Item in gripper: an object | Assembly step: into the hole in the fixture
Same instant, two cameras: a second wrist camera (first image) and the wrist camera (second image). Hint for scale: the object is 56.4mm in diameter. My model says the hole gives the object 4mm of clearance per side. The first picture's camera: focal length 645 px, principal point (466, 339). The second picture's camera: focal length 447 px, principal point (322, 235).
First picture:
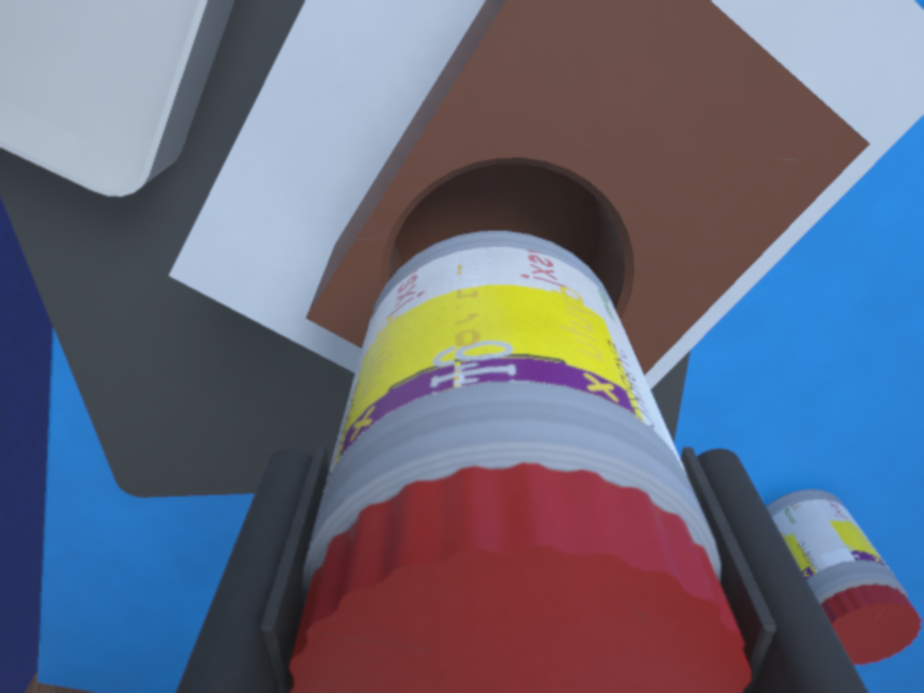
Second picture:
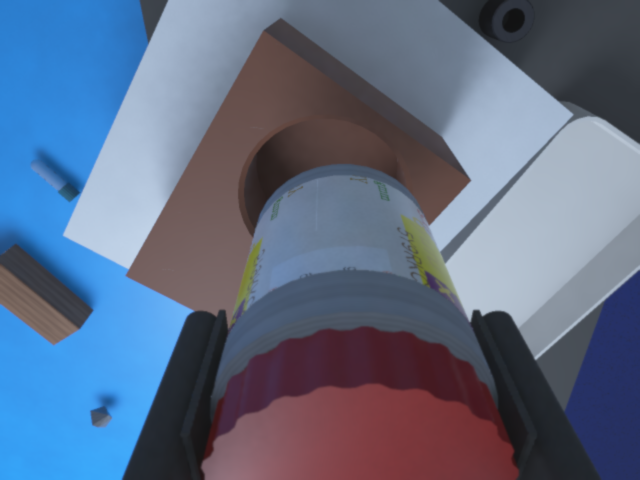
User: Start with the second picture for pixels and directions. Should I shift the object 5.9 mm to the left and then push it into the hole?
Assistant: Yes. It's already straight, so go ahead.
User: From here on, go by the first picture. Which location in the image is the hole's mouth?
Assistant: (507, 284)
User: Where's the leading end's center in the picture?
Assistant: (492, 344)
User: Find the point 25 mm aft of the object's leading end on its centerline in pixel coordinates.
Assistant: (496, 409)
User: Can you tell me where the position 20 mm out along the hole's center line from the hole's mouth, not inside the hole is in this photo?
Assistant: (513, 320)
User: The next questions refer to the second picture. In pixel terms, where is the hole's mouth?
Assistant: (325, 201)
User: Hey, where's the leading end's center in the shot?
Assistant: (340, 241)
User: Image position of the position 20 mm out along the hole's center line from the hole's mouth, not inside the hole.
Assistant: (323, 226)
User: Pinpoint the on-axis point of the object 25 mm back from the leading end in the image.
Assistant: (344, 287)
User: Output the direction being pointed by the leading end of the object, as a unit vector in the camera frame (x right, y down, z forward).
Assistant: [0.00, -0.50, 0.86]
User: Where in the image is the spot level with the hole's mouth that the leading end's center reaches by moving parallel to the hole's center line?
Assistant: (340, 201)
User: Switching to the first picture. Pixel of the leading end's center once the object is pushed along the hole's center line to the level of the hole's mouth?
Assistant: (485, 285)
